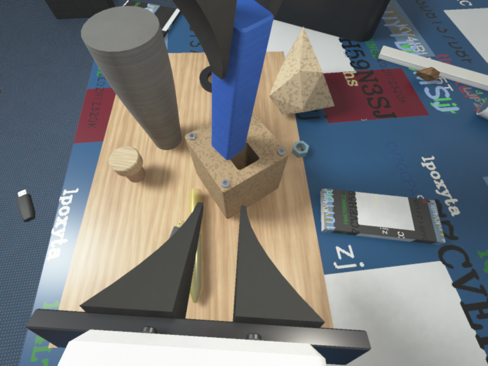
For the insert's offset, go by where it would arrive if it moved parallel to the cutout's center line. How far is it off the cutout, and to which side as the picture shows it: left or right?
11.5 mm to the left
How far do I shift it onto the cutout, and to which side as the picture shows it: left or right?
11.5 mm to the right
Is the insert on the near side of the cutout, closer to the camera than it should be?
No
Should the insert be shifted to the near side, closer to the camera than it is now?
Yes
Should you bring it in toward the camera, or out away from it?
In toward the camera
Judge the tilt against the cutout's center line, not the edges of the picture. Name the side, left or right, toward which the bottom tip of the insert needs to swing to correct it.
right
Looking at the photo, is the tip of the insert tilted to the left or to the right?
To the left.
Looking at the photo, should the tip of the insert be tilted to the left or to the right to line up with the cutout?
To the right.
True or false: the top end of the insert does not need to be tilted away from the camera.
False
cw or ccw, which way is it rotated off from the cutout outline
ccw
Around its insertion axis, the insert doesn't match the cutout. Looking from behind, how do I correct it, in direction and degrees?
Clockwise by 11.0°
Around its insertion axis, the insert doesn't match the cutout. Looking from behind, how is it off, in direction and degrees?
Counter-clockwise by 11.0°
